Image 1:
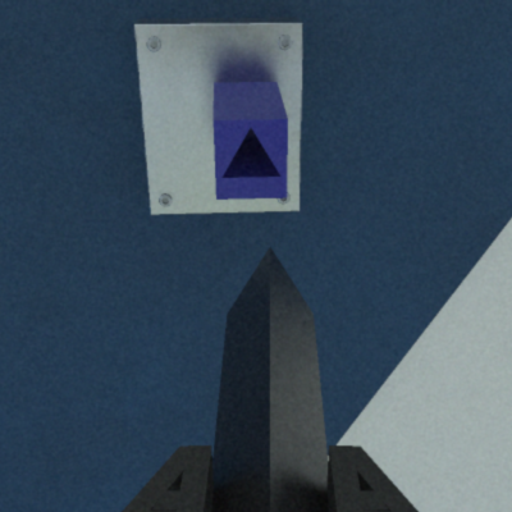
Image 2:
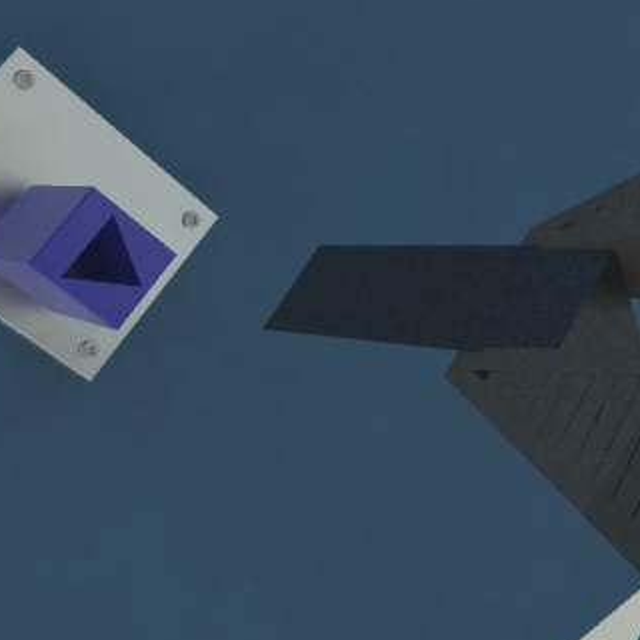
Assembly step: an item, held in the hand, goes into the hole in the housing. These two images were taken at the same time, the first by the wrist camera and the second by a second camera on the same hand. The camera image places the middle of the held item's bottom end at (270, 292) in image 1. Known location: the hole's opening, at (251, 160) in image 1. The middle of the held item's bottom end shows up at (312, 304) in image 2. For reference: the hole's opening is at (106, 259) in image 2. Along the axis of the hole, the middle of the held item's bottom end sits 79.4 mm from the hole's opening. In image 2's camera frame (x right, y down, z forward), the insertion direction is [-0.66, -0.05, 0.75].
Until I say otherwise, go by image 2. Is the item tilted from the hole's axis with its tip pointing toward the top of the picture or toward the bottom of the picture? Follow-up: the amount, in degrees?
3° down
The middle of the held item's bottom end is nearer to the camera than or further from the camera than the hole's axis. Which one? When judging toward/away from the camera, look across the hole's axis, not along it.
Further
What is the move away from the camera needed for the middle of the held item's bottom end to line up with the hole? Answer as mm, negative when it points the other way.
-3.0
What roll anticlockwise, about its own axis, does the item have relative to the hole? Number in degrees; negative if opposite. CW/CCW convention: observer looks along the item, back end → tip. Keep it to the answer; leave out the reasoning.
0
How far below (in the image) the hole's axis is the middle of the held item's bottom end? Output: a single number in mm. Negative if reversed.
1.8
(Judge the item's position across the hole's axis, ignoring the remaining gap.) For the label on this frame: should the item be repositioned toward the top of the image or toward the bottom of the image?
Top
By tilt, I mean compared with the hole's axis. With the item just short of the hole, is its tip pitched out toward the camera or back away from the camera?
Out toward the camera
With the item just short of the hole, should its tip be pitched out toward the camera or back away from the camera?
Back away from the camera
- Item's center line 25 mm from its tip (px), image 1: (270, 374)
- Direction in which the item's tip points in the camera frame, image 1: [0.00, -0.49, 0.87]
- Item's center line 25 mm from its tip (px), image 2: (411, 311)
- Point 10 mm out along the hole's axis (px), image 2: (124, 262)
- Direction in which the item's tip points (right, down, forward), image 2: [-0.69, 0.00, 0.72]
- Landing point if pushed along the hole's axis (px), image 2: (119, 270)
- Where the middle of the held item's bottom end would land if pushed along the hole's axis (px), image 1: (251, 148)
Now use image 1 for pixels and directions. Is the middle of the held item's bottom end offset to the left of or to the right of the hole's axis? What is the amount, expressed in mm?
0.5 mm right
